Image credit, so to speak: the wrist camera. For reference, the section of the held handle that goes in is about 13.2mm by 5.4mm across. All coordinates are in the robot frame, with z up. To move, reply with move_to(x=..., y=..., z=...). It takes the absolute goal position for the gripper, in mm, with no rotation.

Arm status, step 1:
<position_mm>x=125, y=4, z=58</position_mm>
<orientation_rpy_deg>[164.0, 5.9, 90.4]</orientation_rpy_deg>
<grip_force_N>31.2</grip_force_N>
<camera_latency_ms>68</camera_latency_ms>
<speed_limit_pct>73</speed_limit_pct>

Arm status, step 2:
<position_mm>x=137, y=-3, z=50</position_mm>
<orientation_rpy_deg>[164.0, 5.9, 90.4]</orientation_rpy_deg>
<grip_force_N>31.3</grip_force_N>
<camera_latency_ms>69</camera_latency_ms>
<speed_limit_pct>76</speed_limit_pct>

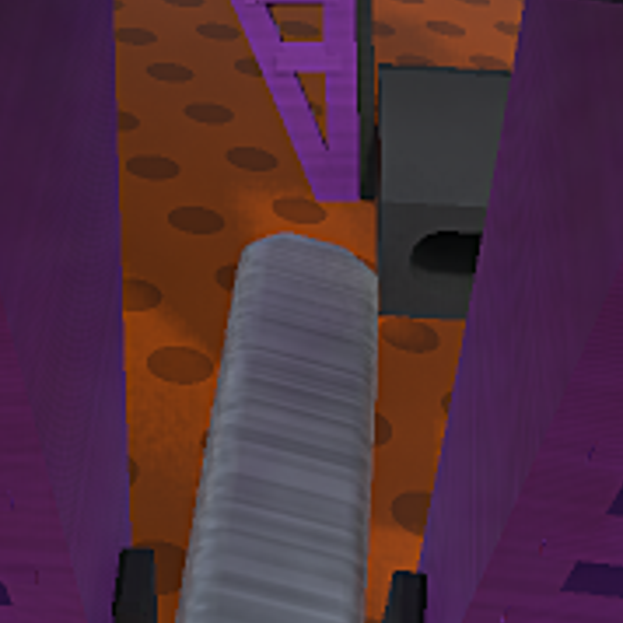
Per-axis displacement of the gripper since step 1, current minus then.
x=12, y=-7, z=-8
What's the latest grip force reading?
31.3 N
